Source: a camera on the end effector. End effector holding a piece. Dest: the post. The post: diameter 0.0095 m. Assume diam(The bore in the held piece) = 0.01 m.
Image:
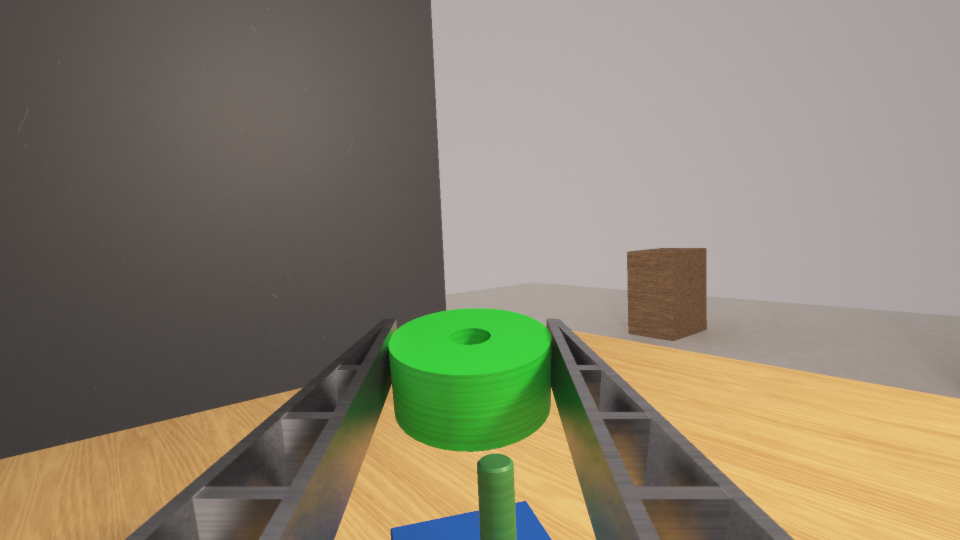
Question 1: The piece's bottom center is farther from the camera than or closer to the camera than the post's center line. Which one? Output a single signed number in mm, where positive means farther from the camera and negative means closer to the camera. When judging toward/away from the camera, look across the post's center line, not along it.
-2

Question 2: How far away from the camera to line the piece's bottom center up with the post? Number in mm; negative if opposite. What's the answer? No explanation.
+2

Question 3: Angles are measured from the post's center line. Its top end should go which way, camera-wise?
Away from the camera.

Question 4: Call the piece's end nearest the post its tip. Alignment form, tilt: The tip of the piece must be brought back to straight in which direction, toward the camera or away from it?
The tip must be brought back 11° toward the camera.

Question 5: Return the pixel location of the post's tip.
(495, 460)

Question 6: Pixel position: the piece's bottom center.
(472, 403)

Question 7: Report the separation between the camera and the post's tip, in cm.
13.0 cm

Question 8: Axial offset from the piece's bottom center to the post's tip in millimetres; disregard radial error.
16 mm

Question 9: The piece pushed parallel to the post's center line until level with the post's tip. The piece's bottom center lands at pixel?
(475, 465)

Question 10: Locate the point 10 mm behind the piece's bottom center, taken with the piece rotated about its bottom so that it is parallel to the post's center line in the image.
(470, 363)

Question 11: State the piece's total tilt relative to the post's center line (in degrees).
11
